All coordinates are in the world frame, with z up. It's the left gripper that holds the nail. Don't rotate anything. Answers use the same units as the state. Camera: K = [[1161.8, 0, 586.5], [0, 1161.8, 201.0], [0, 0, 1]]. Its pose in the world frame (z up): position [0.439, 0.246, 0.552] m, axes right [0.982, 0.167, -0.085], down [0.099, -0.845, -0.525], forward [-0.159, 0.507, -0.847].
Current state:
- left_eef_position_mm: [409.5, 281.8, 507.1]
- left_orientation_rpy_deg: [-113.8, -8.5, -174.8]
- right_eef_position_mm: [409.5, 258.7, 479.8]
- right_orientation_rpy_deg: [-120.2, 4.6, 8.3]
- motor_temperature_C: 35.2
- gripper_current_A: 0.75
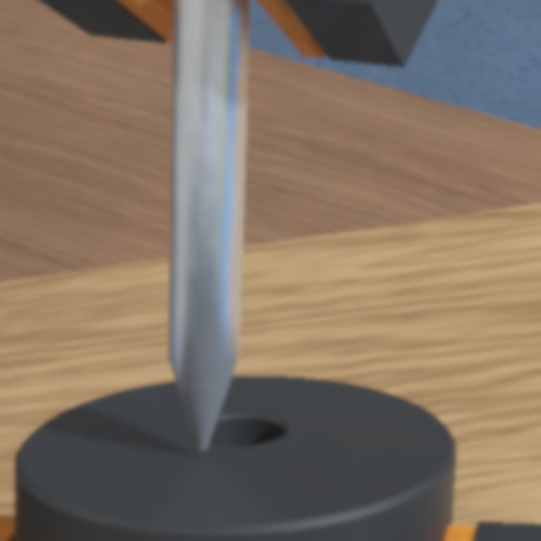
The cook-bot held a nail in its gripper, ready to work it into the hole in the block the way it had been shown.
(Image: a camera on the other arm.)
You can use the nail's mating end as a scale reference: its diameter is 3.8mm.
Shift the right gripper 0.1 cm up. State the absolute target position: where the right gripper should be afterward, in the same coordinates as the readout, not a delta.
[409.5, 258.7, 480.8]
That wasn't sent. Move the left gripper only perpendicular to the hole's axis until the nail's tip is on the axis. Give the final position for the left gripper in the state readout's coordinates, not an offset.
[409.5, 284.9, 503.3]
